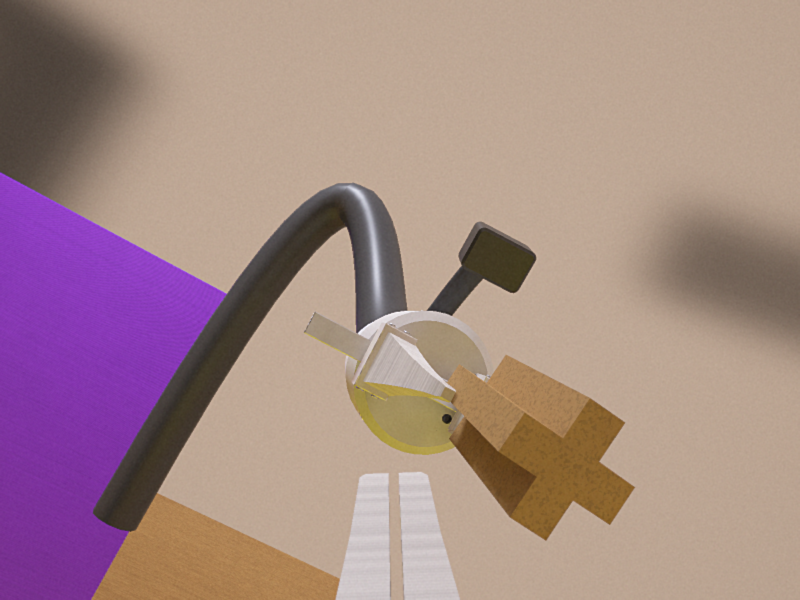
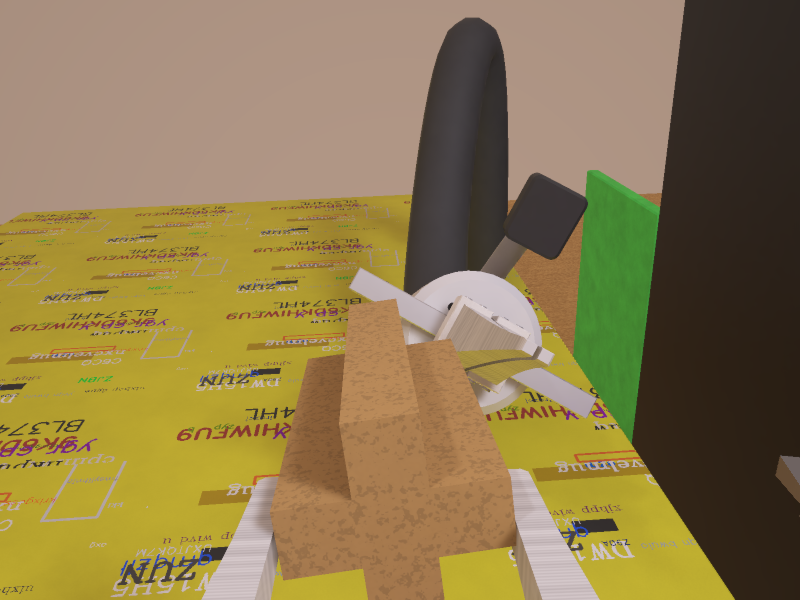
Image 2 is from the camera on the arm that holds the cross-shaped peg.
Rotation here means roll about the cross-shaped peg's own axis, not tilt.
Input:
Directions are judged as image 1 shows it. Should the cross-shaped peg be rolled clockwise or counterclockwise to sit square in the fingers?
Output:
counterclockwise
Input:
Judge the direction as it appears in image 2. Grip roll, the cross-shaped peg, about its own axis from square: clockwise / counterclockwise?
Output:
counterclockwise
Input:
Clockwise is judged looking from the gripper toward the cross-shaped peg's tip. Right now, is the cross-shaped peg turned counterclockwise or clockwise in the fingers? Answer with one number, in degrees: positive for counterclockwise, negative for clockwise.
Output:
6
